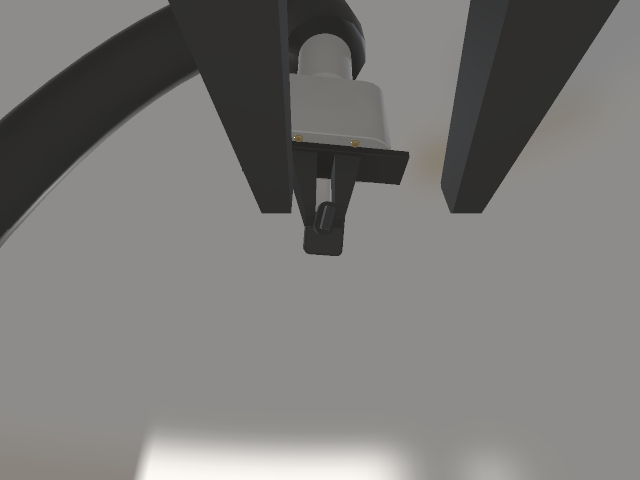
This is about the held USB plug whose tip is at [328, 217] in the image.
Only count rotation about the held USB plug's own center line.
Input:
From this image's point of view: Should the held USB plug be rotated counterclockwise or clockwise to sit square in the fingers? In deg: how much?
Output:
9.9 degrees counterclockwise

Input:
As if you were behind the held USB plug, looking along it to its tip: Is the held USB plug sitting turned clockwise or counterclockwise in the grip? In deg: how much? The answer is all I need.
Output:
9.9 degrees counterclockwise

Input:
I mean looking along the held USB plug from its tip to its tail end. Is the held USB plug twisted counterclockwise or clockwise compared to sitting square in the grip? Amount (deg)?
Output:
9.9 degrees clockwise

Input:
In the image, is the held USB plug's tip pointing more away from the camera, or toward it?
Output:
toward
